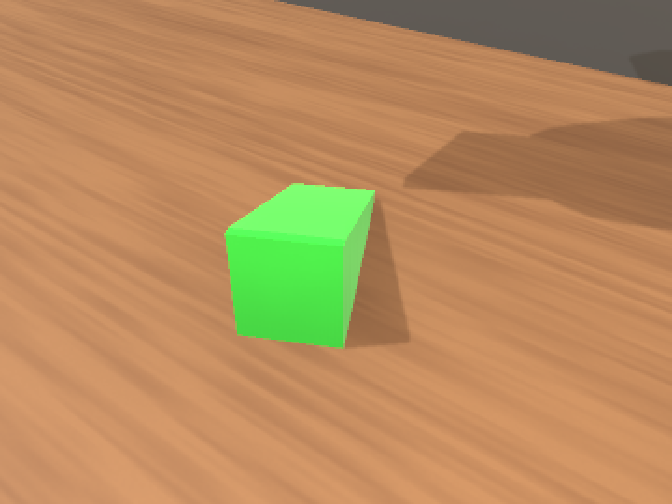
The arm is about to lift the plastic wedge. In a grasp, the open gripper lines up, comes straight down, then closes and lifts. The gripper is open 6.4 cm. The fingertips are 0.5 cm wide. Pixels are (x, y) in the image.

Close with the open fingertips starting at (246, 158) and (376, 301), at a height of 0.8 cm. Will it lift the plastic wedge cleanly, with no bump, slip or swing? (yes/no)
no
